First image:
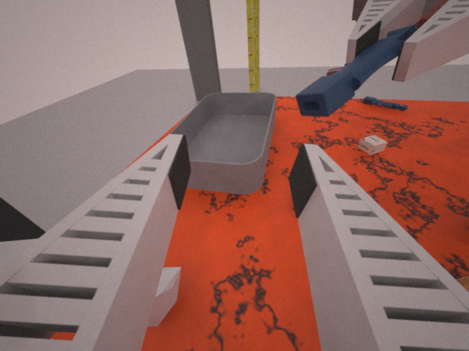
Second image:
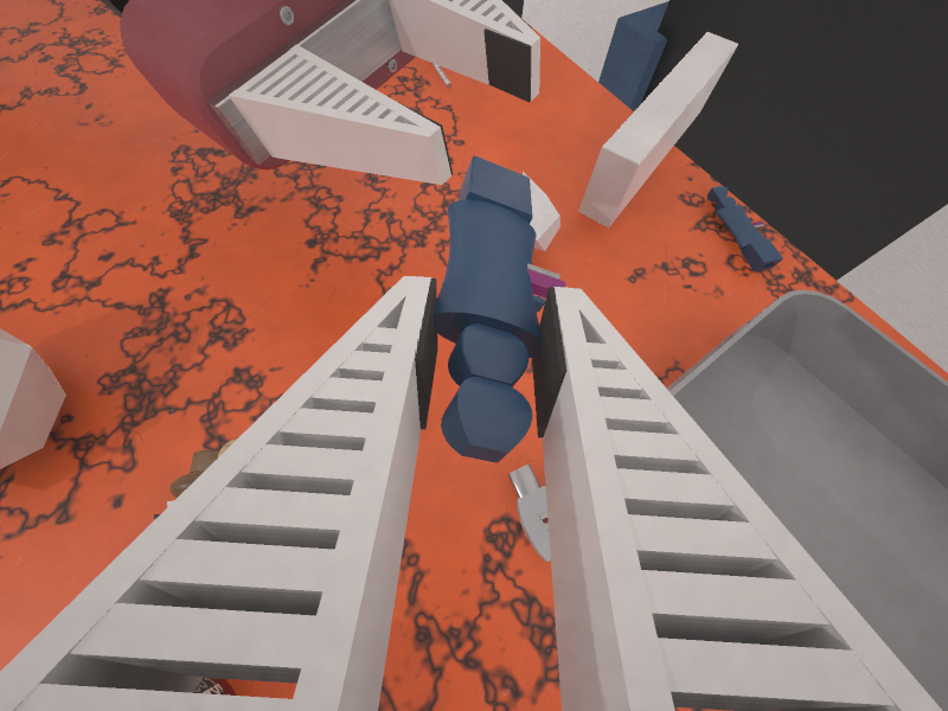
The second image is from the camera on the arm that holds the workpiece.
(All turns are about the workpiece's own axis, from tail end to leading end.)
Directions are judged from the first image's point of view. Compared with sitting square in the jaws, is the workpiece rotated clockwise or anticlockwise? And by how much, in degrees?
anticlockwise, 17 degrees
